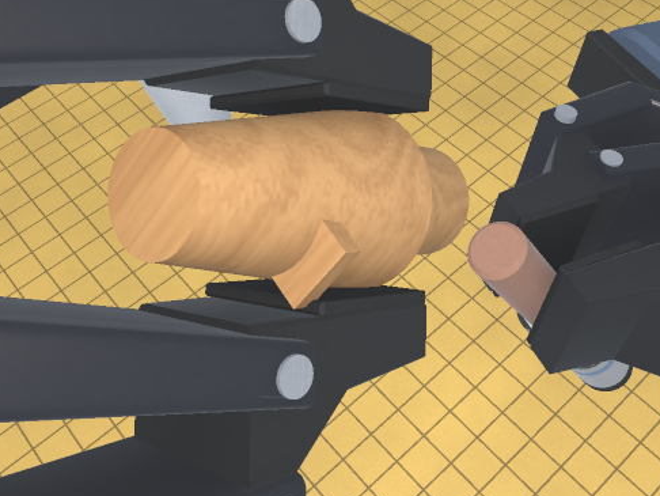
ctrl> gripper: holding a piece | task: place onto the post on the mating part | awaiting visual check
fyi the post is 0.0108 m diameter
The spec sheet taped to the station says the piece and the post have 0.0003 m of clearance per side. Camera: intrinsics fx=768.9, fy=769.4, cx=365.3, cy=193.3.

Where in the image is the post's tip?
[495, 248]

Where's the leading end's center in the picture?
[421, 200]

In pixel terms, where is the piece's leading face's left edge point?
[377, 211]

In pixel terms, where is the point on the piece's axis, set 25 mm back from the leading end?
[324, 198]

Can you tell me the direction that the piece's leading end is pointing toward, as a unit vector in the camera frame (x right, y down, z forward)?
[0.56, 0.02, 0.83]

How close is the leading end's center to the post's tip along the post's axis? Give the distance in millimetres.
19 mm

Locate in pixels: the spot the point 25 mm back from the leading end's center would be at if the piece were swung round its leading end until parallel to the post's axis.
[342, 123]

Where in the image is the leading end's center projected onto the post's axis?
[452, 203]

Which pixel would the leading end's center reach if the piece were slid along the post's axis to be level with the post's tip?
[467, 245]

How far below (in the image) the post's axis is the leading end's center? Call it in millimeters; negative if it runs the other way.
-2

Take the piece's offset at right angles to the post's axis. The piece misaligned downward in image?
No

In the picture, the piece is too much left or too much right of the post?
Too much left

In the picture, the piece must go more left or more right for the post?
More right

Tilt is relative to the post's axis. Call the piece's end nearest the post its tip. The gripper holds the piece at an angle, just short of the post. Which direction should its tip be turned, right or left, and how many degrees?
Left, 8 degrees

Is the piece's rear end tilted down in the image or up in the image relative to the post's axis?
Down

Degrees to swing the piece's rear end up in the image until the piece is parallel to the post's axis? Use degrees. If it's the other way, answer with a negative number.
21
